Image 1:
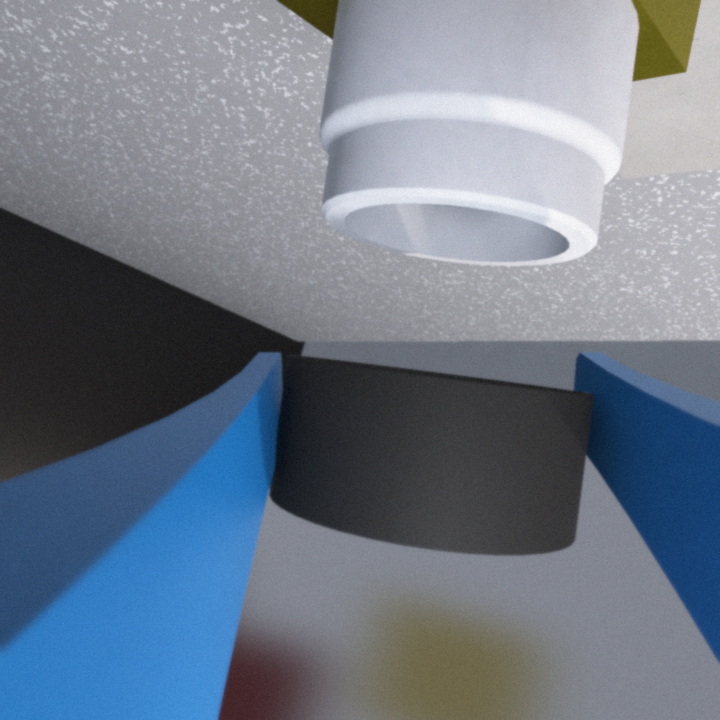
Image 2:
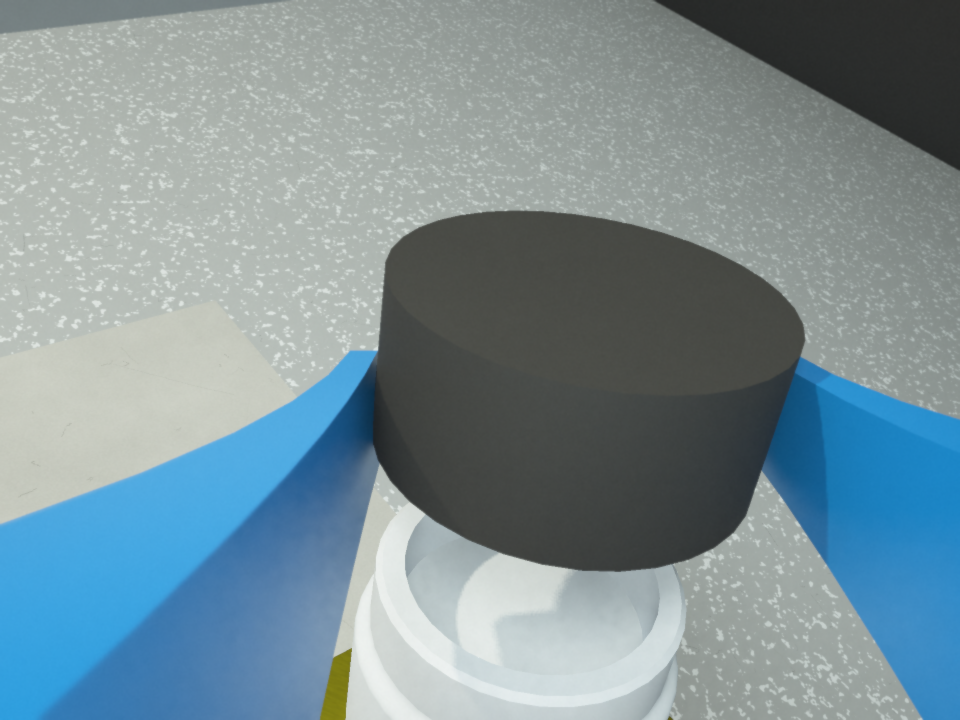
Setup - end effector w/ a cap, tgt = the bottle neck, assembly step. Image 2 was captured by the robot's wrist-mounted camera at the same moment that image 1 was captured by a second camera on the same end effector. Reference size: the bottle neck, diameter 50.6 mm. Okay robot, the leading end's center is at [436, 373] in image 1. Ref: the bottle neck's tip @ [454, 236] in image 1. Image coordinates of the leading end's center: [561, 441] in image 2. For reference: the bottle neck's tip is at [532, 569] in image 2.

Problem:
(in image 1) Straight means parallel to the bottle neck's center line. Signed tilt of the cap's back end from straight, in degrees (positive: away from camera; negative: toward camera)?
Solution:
+3°
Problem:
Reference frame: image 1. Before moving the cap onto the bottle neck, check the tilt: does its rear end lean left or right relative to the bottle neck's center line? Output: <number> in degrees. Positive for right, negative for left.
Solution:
1
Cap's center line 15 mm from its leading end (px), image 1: [426, 454]
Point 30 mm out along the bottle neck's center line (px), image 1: [432, 396]
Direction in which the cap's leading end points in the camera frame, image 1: [0.13, -0.99, 0.00]
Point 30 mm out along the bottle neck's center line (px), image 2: [568, 419]
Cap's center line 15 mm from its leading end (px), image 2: [579, 352]
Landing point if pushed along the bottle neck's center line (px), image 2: [531, 568]
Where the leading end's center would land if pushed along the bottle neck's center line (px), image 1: [455, 236]
